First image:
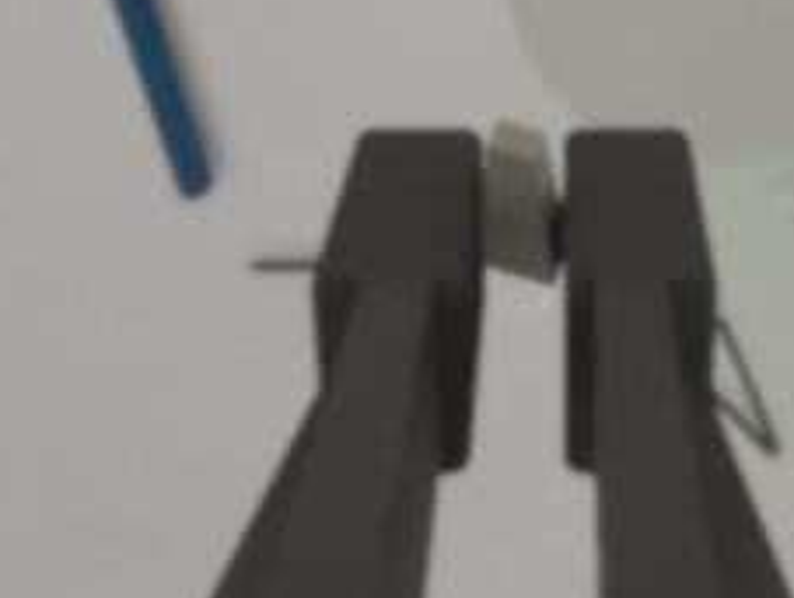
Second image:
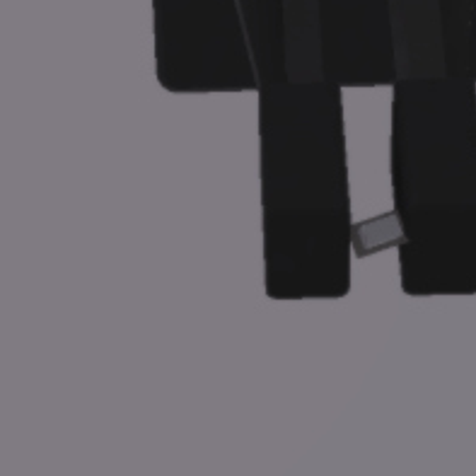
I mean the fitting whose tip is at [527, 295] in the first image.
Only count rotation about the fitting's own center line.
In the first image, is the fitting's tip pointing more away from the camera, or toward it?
Away

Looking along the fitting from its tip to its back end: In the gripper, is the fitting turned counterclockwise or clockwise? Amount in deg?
Counterclockwise, 18°
